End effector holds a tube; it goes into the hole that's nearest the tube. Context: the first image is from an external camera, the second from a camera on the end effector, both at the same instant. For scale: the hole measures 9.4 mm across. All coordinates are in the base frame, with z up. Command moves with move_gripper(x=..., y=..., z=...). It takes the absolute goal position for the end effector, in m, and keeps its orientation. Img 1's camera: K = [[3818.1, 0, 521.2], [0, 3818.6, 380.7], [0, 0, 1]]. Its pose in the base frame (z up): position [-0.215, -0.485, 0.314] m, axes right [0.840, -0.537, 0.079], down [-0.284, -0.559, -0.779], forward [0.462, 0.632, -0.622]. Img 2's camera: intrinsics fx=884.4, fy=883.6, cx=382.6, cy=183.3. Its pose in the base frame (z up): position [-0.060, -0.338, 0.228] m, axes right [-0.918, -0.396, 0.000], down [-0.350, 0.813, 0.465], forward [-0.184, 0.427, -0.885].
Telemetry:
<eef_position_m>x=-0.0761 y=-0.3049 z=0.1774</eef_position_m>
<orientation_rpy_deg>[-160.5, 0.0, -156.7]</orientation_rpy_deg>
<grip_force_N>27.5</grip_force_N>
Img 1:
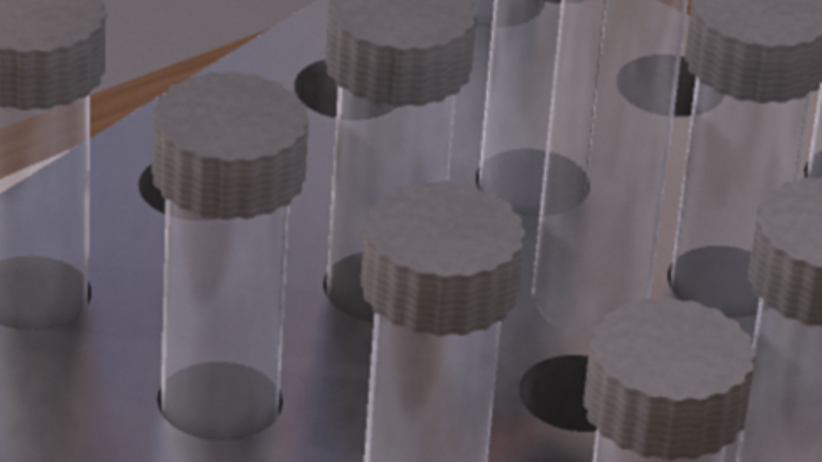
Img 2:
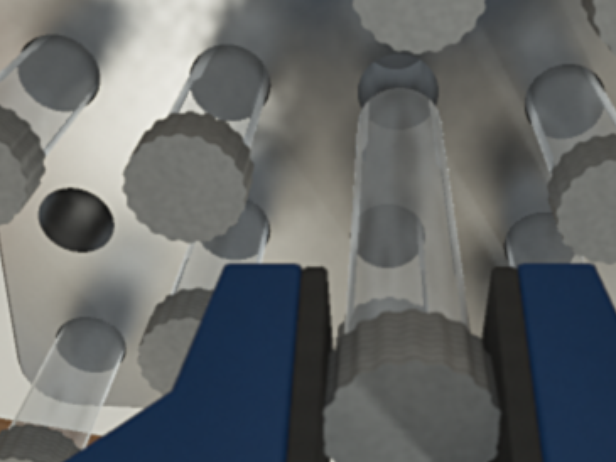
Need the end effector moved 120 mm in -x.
move_gripper(x=-0.1961, y=-0.3049, z=0.1774)

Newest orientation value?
[-160.5, 0.0, -156.7]
